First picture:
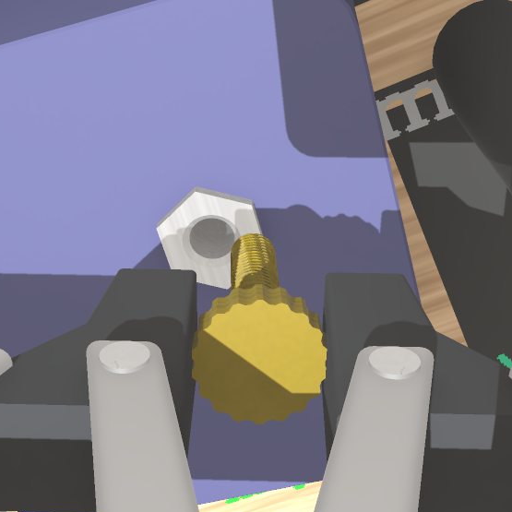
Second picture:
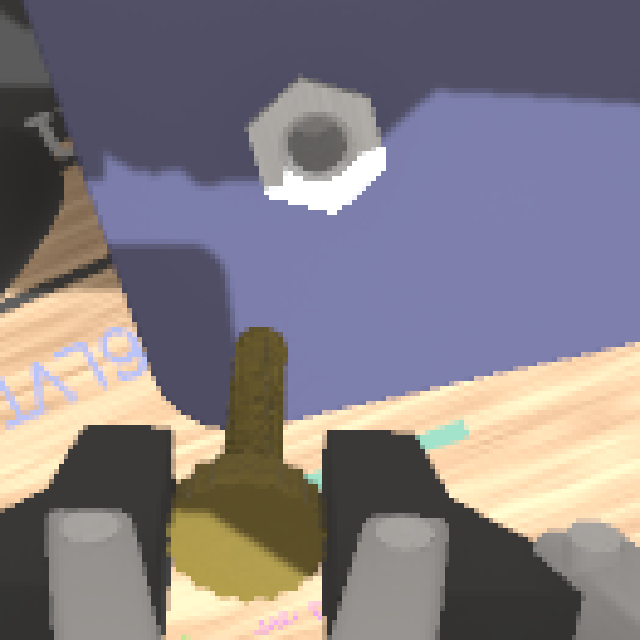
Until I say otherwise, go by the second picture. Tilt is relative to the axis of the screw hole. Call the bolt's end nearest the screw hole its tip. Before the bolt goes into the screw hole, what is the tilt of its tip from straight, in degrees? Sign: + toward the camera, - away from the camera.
+7.1°
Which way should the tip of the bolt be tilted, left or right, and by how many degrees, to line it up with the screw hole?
Left, 2.8 degrees
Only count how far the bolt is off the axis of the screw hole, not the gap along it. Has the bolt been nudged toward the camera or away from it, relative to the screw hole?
Away from it
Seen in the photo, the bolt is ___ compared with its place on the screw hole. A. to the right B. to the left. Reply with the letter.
B
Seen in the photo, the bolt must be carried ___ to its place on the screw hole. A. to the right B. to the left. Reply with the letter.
A
